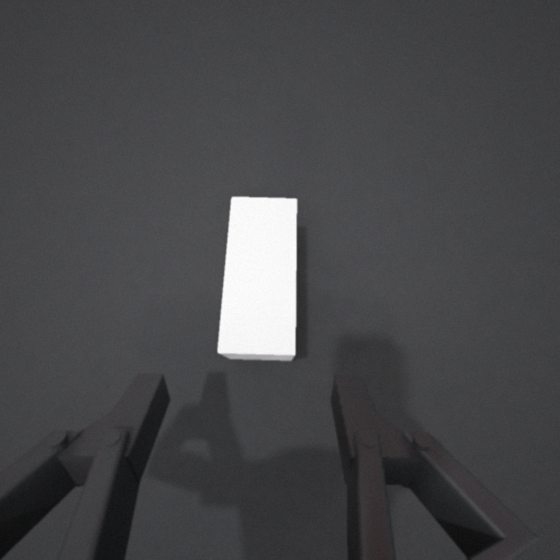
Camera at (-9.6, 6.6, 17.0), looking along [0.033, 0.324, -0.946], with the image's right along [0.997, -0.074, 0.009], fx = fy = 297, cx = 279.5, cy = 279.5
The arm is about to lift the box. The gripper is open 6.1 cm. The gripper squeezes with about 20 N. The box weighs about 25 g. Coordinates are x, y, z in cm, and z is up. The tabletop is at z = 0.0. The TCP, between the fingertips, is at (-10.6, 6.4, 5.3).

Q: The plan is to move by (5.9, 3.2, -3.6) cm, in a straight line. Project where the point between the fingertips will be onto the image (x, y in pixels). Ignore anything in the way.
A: (365, 312)

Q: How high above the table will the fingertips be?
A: 1.8 cm

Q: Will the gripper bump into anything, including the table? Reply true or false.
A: true
